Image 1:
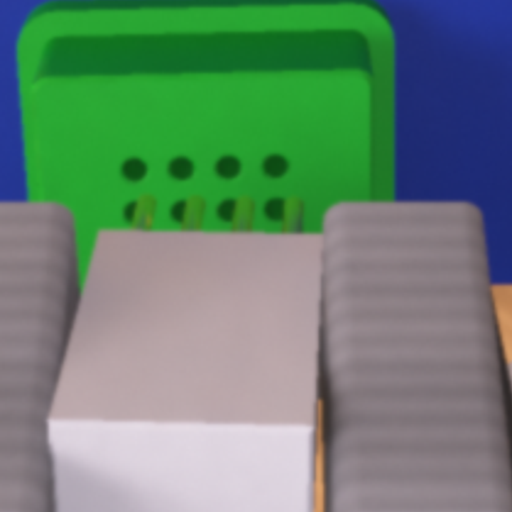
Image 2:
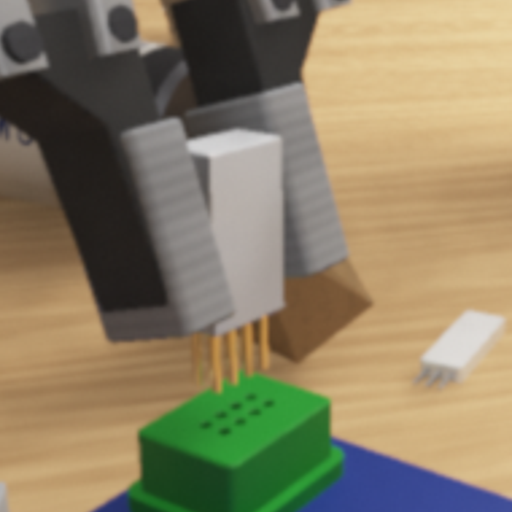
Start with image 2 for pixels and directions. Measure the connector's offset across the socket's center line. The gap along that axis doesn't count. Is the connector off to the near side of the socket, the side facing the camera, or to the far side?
near

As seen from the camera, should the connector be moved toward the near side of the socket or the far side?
far

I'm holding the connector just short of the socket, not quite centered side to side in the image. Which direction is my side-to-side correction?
Rightward.

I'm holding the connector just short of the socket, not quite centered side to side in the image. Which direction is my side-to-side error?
Leftward.

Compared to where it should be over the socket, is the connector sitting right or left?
left

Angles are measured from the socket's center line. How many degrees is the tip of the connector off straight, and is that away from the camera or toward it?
3.7°, toward the camera

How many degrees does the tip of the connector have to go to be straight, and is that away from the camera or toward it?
3.7°, away from the camera
